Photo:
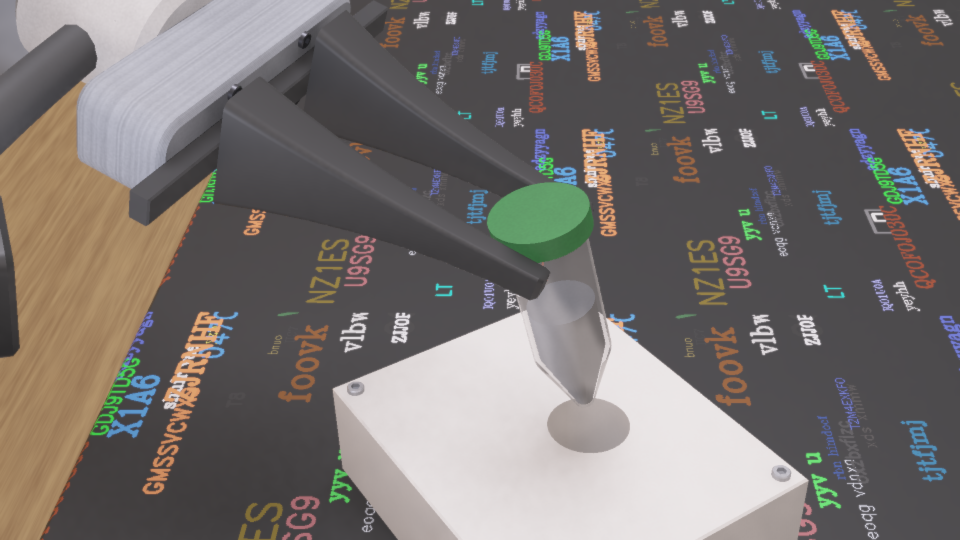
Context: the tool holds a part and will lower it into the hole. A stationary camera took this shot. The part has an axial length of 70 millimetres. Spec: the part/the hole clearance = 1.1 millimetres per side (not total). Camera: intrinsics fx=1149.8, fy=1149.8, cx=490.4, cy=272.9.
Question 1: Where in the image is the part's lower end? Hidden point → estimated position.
(585, 400)
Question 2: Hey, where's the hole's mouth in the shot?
(588, 424)
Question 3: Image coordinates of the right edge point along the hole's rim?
(630, 426)
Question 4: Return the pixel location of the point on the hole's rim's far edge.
(589, 397)
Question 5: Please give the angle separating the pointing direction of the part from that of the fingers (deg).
62
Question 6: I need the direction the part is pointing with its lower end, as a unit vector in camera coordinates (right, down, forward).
[0.23, 0.78, 0.59]
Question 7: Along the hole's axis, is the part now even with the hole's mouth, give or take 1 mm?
no
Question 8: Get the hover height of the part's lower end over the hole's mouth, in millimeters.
8.7
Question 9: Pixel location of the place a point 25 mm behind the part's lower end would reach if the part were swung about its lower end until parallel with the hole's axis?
(587, 334)
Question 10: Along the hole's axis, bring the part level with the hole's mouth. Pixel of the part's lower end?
(584, 422)
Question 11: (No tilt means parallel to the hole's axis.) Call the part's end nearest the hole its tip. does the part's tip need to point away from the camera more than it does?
no
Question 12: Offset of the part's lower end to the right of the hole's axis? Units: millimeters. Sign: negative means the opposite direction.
-1.3
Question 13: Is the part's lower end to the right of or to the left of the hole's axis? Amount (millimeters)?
1.3 mm left
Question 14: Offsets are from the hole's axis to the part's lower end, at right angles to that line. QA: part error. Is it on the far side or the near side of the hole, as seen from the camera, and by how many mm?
Far side, 0.8 mm
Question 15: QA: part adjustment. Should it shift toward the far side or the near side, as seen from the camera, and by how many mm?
Near side, 0.8 mm
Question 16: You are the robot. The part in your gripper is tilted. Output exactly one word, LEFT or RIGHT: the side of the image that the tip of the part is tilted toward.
RIGHT
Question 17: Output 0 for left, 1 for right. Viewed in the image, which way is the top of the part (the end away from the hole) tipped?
0
